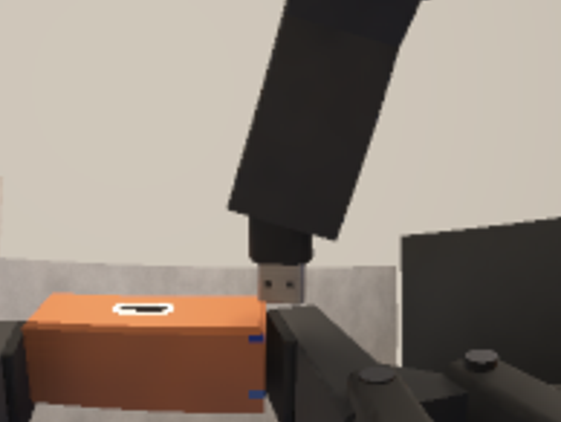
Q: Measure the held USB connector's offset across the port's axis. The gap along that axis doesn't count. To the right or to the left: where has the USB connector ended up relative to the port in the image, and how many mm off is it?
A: To the right, 23 mm
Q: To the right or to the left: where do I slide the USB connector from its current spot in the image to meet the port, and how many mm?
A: To the left, 23 mm
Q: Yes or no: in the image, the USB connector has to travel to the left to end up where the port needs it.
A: Yes
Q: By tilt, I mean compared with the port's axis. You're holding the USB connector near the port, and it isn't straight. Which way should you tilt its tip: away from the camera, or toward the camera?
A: away
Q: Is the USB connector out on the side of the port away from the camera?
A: No
